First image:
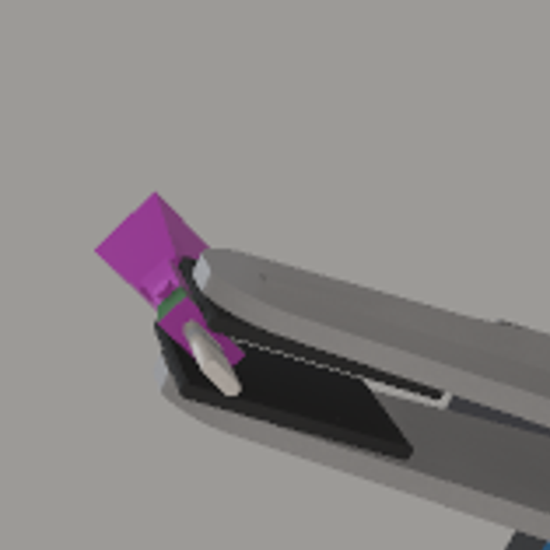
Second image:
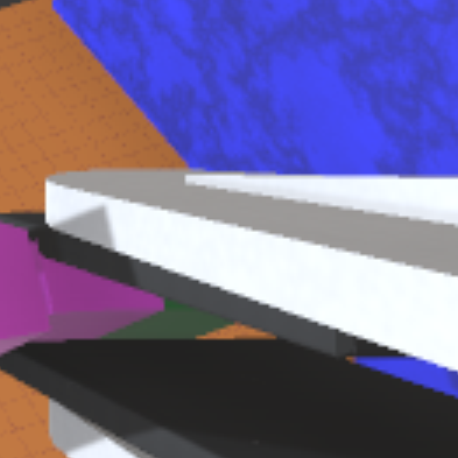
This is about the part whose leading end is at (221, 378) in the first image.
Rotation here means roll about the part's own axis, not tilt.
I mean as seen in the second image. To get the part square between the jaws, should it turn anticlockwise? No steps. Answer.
No
